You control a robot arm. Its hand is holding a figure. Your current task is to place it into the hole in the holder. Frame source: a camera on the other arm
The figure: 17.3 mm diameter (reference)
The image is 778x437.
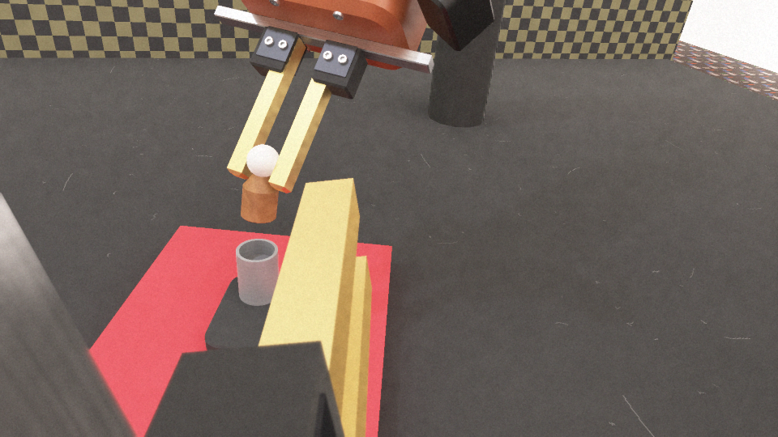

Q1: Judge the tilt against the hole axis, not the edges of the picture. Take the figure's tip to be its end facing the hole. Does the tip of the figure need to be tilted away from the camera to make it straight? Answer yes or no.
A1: yes
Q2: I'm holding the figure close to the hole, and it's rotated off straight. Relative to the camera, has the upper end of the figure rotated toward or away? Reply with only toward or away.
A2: away
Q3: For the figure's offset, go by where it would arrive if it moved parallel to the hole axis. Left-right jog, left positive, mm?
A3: 1.6 mm
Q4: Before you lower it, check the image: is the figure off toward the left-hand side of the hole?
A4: No
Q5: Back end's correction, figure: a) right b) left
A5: b
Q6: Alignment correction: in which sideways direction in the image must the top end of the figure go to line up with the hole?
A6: Left
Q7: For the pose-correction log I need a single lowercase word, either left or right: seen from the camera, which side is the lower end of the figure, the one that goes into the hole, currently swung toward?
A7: left
